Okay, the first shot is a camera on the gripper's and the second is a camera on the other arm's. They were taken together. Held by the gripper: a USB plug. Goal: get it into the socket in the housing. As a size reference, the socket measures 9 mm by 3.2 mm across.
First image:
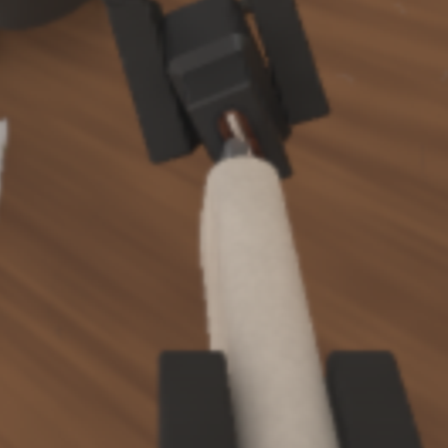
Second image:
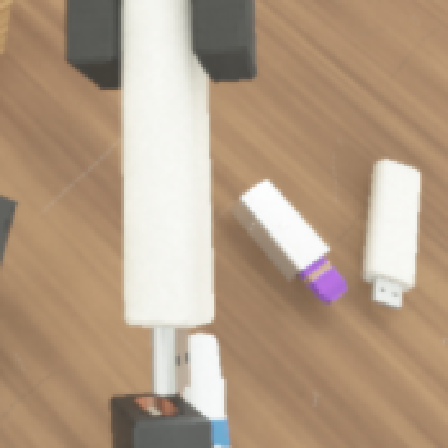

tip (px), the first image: (232, 167)
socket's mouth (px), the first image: (242, 143)
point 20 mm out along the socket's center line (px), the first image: (272, 254)
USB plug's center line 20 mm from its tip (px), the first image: (252, 293)
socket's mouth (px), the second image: (156, 405)
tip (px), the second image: (171, 391)
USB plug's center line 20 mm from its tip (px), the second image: (168, 200)
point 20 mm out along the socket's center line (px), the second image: (143, 209)
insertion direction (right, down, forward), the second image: [0.05, 0.99, -0.12]
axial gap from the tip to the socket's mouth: 0.9 mm
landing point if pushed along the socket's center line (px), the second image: (172, 400)
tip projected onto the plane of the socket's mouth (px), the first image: (231, 162)

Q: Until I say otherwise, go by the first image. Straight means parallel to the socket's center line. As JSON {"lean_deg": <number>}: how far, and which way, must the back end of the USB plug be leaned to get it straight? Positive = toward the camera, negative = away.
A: {"lean_deg": 3}

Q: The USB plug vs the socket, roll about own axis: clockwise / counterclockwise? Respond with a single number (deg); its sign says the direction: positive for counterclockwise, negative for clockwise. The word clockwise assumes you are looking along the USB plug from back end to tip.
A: -28

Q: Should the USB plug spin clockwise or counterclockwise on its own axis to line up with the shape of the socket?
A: counterclockwise

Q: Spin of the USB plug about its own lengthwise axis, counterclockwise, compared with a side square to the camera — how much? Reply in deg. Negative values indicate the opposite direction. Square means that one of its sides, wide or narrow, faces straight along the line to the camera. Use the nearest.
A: -14

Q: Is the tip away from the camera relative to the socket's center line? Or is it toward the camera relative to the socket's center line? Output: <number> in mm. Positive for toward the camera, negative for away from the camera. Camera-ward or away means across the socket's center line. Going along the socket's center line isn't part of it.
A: -2.2

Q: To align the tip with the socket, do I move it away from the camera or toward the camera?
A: toward

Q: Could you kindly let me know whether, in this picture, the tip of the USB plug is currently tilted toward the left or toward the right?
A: The tip is tilted toward the right.

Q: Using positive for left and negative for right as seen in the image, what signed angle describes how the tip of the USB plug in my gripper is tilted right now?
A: -3°

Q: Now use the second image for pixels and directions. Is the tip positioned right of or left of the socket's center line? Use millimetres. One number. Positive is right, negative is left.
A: 1.6
